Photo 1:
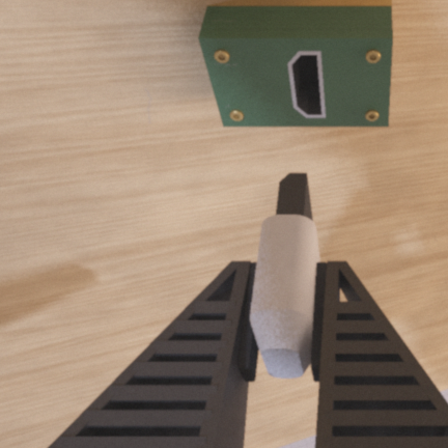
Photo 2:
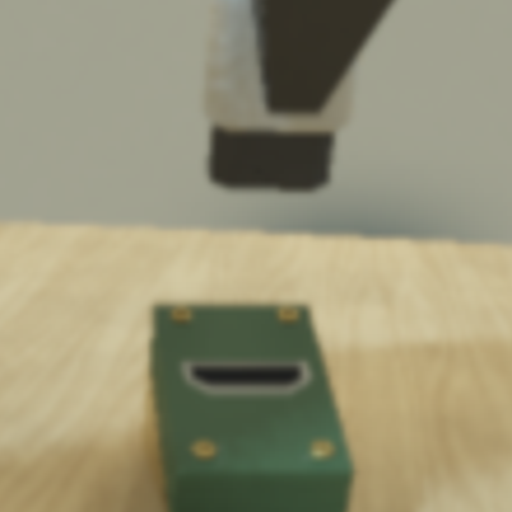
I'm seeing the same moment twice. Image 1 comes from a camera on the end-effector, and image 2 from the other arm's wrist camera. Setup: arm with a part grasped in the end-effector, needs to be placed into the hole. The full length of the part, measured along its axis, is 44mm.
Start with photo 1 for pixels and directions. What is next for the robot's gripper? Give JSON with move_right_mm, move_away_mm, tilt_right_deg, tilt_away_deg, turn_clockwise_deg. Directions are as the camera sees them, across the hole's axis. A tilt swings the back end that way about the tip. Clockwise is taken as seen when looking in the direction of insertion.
{"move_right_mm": 0.1, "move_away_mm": 0.3, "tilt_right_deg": 0, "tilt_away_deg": 0, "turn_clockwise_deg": 0}

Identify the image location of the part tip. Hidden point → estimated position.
[296, 200]

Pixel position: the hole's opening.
[307, 86]

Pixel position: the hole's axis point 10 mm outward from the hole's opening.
[305, 109]

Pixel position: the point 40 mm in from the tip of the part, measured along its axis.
[284, 347]

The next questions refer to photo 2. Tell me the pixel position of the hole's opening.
[247, 376]

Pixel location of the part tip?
[269, 181]

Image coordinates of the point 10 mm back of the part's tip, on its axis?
[274, 133]

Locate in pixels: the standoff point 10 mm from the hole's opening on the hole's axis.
[252, 335]

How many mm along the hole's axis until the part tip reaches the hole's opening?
44.3 mm

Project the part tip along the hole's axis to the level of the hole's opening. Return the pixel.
[246, 376]

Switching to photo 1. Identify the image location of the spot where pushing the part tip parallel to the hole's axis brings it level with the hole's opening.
[306, 85]
